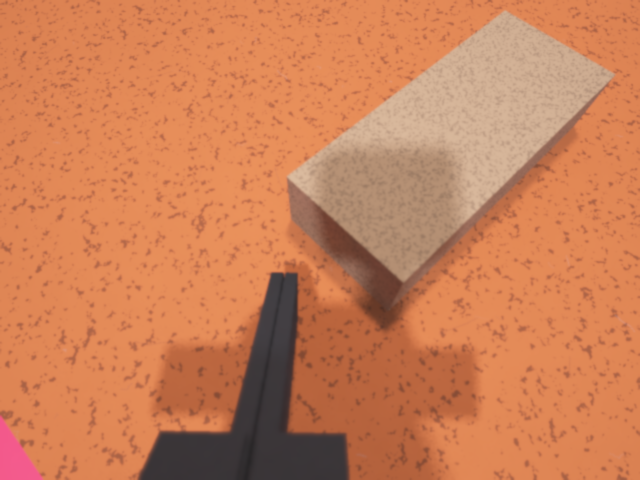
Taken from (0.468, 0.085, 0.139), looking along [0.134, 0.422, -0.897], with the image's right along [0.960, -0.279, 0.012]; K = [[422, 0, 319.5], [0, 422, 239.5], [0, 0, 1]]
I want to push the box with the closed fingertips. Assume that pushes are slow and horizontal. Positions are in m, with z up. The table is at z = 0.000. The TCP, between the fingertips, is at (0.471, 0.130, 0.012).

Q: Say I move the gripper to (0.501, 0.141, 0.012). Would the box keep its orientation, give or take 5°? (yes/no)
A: yes

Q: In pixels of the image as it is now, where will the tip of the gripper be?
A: (362, 241)

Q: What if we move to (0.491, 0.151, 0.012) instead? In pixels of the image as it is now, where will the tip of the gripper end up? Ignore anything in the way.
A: (327, 222)
